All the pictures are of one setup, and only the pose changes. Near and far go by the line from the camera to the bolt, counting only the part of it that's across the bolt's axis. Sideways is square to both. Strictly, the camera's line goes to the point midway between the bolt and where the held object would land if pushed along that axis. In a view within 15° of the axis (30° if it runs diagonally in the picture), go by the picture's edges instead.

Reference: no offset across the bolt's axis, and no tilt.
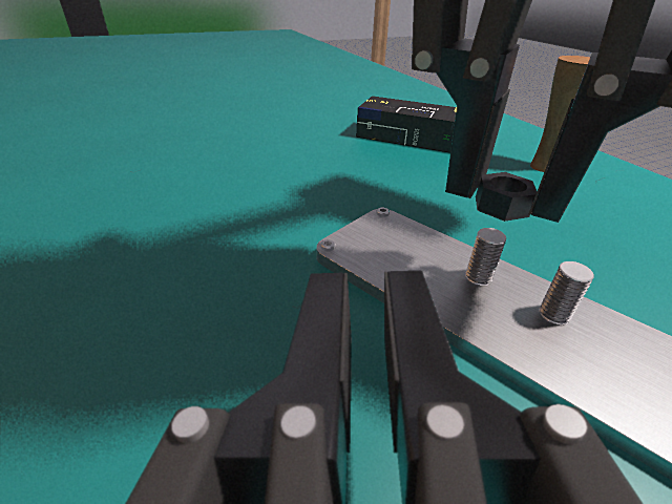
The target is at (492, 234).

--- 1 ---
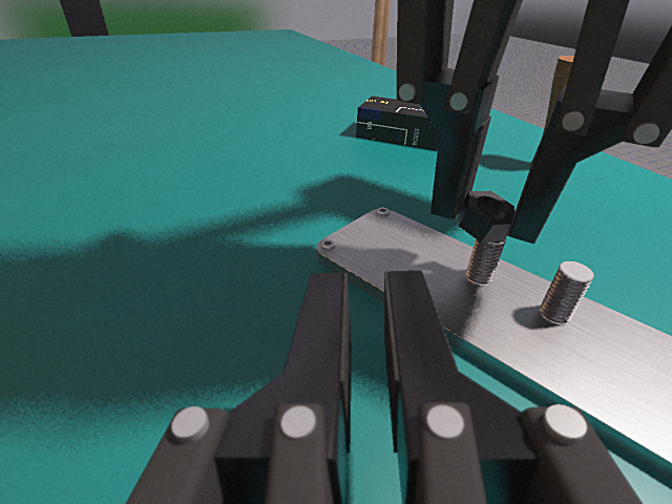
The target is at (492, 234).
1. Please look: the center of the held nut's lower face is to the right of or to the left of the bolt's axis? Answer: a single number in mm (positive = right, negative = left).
-4.7

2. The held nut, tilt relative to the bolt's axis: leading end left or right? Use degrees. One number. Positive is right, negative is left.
-14

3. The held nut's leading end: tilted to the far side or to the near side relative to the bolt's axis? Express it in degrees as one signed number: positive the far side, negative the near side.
6
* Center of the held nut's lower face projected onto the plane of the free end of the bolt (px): (478, 231)

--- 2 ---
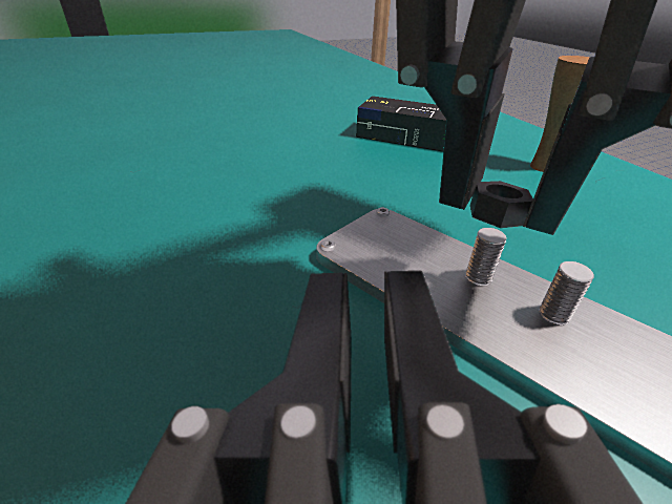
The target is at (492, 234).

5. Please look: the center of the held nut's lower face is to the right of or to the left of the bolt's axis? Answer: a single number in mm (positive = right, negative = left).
-0.6

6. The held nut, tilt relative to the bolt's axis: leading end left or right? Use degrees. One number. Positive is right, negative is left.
0

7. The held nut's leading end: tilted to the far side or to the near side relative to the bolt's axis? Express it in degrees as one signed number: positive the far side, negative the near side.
-6
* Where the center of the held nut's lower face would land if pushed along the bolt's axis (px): (487, 242)

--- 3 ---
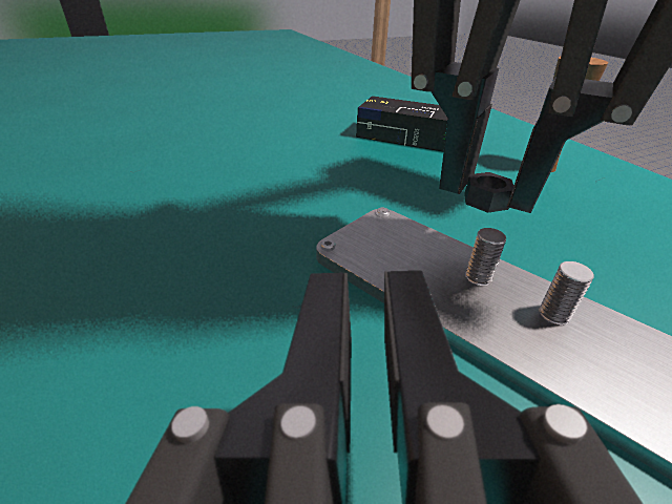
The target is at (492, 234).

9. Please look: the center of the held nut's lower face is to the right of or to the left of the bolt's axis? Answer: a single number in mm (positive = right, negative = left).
-5.5

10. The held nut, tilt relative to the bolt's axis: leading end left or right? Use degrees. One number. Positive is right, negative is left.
0

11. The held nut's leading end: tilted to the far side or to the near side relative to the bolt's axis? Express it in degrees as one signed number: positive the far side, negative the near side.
0
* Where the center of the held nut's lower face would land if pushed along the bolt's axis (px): (485, 201)

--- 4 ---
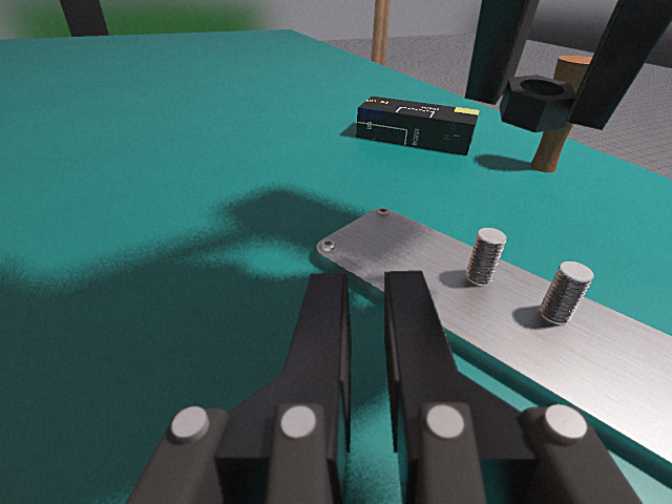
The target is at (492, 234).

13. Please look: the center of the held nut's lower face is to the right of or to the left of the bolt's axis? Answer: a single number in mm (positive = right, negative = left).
0.0

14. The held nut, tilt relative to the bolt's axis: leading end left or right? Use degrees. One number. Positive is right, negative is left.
-3

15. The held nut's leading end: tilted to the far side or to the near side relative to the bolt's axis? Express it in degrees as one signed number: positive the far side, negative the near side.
7
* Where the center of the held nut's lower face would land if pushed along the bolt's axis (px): (490, 239)
